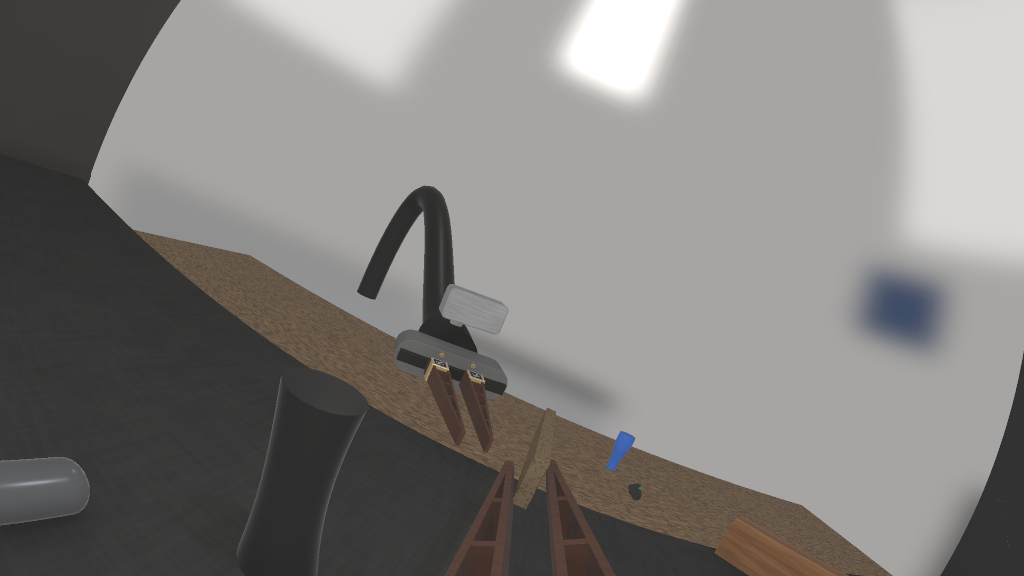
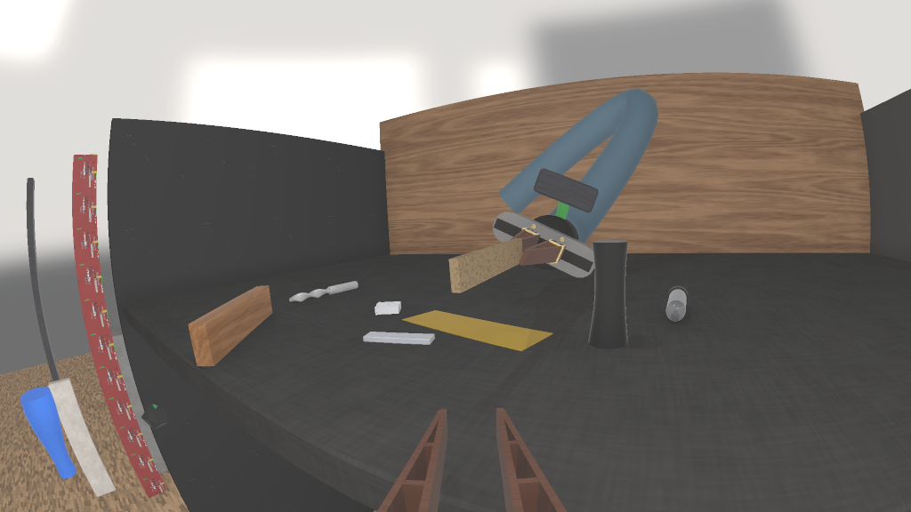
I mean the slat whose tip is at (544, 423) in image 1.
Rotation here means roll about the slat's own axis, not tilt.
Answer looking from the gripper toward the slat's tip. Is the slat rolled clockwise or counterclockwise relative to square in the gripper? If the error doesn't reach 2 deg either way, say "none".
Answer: Clockwise

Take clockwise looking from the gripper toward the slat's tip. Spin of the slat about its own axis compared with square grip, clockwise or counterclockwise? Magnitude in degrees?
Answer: Clockwise, 26 deg

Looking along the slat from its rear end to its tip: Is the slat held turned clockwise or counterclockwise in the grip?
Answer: Clockwise

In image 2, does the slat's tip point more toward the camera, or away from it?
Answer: Toward

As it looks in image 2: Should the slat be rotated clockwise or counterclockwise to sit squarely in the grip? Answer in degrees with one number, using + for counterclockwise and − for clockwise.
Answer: -26
